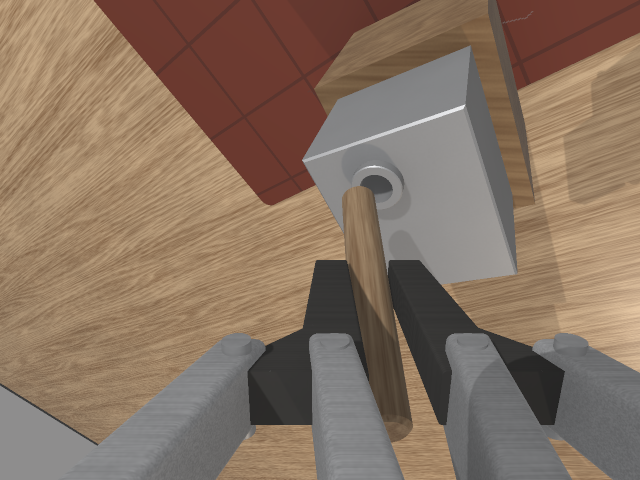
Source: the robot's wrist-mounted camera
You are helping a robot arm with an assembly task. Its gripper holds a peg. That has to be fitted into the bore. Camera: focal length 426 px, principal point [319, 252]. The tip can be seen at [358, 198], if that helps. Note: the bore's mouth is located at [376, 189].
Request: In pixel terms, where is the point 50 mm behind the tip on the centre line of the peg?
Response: [371, 315]
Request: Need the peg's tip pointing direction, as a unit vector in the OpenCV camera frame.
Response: [0.00, -0.67, 0.74]
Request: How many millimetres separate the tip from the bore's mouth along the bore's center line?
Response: 11.5 mm
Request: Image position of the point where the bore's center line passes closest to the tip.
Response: [369, 208]
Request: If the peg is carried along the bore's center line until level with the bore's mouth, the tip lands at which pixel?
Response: [365, 179]
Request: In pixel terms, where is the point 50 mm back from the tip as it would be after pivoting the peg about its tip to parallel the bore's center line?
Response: [315, 313]
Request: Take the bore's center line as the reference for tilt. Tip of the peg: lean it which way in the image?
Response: Right
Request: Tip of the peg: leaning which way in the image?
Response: Left
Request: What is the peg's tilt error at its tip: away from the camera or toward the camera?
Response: The tip is off by 5° away from the camera.
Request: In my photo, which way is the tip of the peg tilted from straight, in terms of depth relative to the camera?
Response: Away from the camera
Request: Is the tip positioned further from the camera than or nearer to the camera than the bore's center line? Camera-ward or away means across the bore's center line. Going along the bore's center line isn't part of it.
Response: nearer
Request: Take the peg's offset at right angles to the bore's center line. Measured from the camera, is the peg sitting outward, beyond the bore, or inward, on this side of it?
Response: Inward
